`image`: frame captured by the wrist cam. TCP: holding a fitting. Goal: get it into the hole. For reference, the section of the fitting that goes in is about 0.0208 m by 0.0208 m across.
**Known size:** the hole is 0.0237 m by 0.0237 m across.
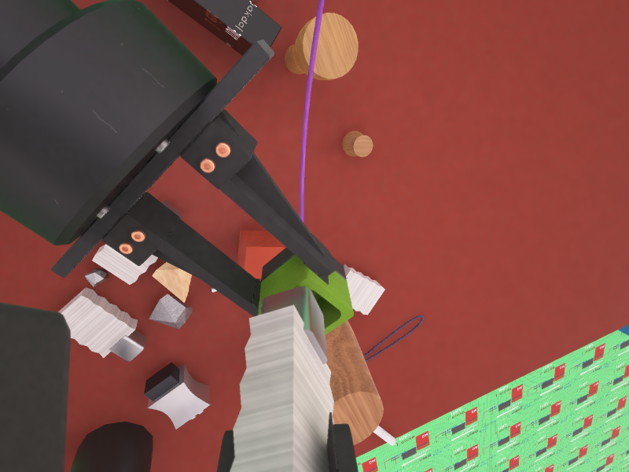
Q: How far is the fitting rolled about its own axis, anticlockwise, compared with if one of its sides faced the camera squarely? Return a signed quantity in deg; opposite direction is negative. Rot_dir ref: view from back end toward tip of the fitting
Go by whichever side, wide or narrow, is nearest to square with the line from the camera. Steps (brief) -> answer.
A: Across its tip, its midline runs from [271, 314] to [315, 301]
Square to the camera, that would run from [269, 307] to [317, 307]
So it's rolled about 22° anticlockwise
Final answer: 22
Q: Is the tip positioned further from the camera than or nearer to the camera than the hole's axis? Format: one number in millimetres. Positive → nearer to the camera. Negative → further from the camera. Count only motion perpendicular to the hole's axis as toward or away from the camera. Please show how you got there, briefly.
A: Tip at [293, 307], hole at [306, 315]
Gap along the axis ≈ 1.0 mm
Pushed straight in, it lands at [293, 305]
Its miss has a component of 10.2 px nearer to the camera
Scale that way ≈ 1.71 px/mm
Offset = 10.2 / 1.71 = 6.0 mm
Final answer: 6.0
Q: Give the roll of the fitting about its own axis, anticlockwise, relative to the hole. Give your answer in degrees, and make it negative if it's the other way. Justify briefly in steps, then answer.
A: Across its tip, its midline runs from [271, 314] to [315, 301]
Matched to the hole, that would run from [276, 319] to [310, 295]
So it's rolled about 23° clockwise
Final answer: -23
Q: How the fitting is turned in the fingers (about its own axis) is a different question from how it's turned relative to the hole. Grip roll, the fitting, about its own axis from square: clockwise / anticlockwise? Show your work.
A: Across its tip, its midline runs from [271, 314] to [315, 301]
Square in the fingers, that would run from [269, 307] to [317, 307]
So it's rolled about 22° anticlockwise
Final answer: anticlockwise
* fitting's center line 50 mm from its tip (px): [292, 430]
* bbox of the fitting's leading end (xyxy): [261, 284, 323, 329]
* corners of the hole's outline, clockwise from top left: [266, 316], [307, 285], [345, 314], [305, 341]
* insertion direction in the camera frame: [-0.08, -0.55, 0.83]
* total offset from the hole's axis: 8.1 mm
